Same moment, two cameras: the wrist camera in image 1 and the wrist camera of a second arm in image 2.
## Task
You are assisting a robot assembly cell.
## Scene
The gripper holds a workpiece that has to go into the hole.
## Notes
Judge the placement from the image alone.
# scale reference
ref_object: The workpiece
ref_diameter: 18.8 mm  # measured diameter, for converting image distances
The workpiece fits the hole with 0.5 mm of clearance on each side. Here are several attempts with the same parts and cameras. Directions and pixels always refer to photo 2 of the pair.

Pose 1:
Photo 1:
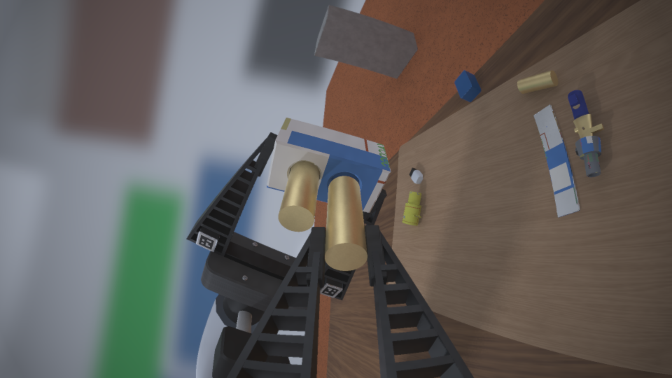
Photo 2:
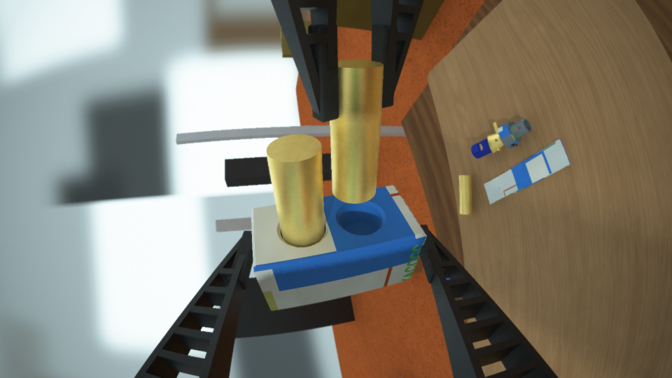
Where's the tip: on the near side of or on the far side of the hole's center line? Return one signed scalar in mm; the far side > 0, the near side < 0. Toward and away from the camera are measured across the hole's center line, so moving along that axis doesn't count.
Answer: 4
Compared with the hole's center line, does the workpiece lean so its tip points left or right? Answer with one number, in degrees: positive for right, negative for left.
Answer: 1.5
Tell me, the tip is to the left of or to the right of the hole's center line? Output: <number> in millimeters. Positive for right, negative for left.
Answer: -4
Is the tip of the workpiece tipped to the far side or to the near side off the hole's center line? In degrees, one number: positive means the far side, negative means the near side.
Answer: -3.0

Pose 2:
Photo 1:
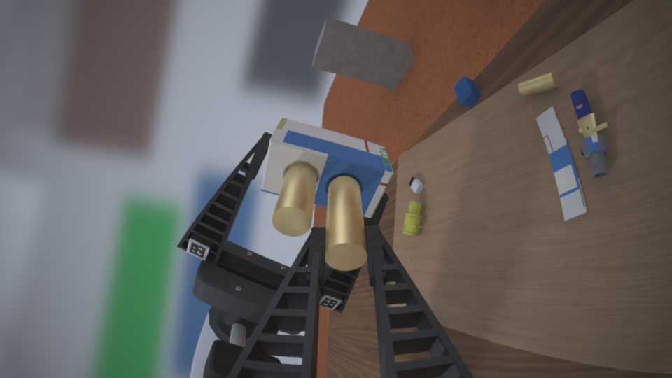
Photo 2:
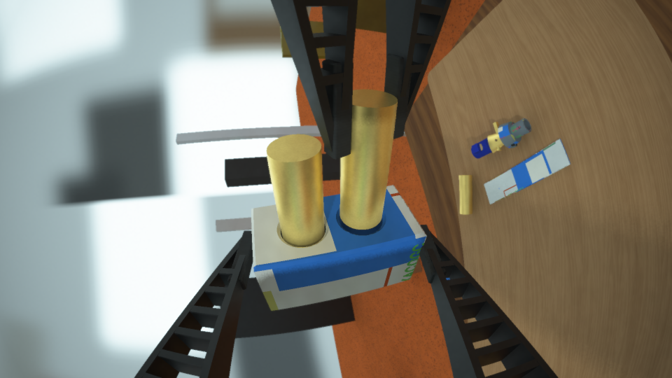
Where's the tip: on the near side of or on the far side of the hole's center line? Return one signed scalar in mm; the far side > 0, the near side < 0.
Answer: 0
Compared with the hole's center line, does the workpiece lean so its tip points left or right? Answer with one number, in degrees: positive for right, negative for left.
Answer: 0.1
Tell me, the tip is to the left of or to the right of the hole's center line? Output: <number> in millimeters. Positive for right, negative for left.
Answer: 0
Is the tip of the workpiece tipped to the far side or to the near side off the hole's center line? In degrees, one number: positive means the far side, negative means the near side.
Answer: -0.4

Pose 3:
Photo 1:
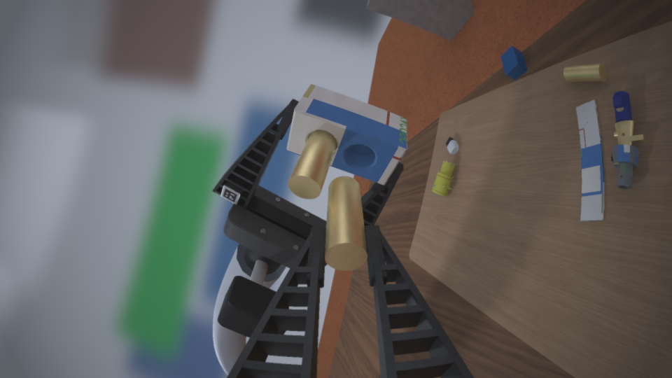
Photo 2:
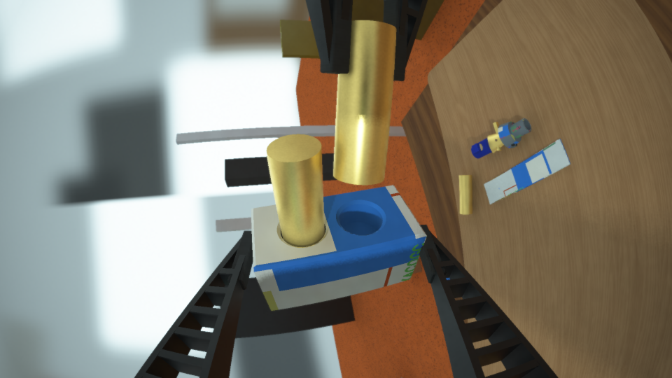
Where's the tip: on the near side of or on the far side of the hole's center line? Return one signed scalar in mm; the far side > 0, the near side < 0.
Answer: -6
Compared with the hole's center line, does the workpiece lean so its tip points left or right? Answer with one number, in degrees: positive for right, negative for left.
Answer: -0.6
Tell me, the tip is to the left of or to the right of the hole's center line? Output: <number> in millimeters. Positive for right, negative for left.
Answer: -2
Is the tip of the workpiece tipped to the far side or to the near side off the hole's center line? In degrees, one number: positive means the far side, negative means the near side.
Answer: -18.0

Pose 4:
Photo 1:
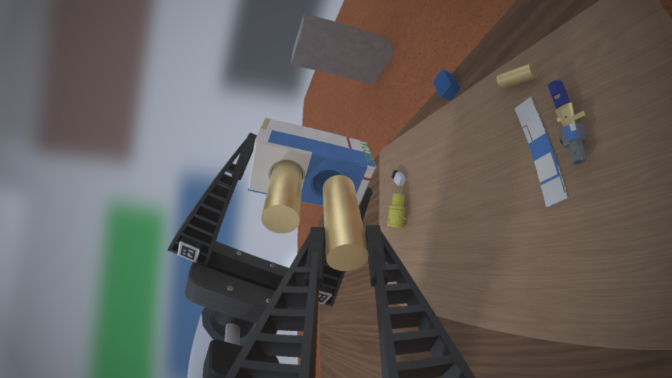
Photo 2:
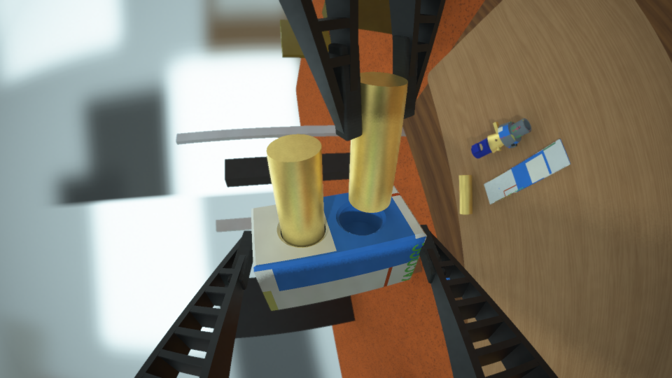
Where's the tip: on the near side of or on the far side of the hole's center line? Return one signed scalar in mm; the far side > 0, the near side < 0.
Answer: 5
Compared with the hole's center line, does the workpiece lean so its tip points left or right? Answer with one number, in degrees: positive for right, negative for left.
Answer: 0.0
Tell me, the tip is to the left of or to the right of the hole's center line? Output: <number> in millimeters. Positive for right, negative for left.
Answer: 3
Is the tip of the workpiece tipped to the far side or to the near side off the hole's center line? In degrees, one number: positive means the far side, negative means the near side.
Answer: 0.0

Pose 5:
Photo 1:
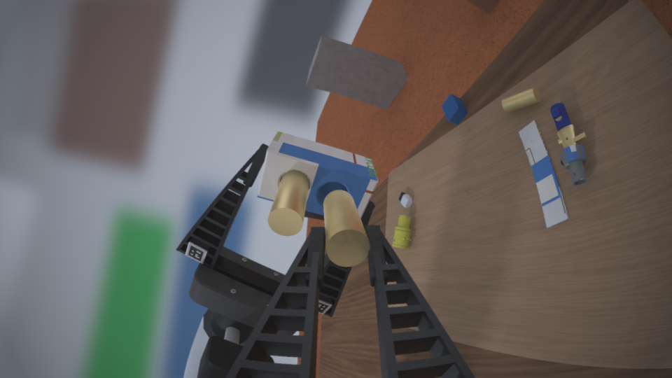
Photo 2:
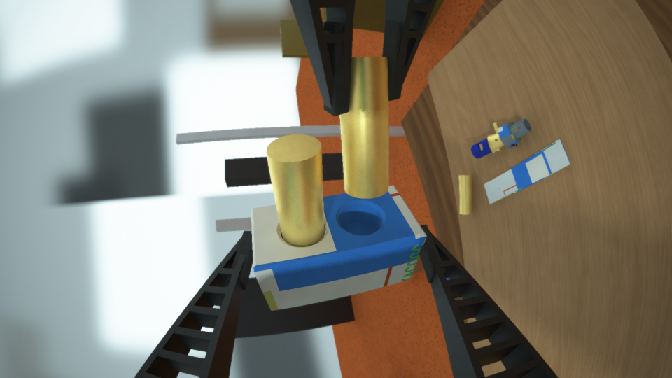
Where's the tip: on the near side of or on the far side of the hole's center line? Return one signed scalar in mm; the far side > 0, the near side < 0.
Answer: 4
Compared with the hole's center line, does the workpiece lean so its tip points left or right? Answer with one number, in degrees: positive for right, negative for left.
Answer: 5.8
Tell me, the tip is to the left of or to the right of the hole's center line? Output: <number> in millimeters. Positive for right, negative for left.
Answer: 1
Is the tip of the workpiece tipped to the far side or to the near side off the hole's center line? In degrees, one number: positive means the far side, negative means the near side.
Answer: -11.9
